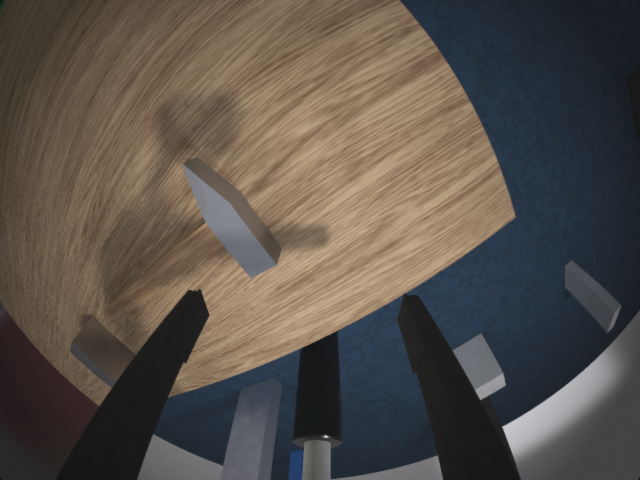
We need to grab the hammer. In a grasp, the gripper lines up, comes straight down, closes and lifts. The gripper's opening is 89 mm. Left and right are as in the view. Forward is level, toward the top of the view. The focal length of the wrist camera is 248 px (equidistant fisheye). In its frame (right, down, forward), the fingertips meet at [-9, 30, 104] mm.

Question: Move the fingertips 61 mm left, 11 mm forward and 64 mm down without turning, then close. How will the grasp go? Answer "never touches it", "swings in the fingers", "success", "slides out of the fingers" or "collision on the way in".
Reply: success

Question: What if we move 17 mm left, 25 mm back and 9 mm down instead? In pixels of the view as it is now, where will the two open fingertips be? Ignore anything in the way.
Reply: [197, 324] and [356, 333]

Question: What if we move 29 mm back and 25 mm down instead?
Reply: [233, 312] and [380, 315]
